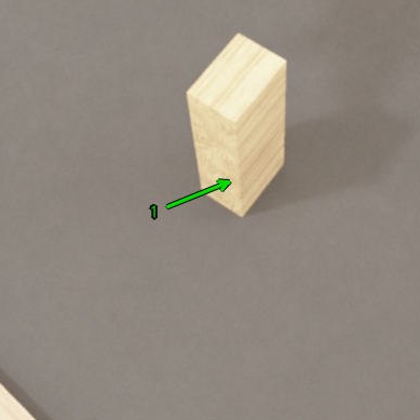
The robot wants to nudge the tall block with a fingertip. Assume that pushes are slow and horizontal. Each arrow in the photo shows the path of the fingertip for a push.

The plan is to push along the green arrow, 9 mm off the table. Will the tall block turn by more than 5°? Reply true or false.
false
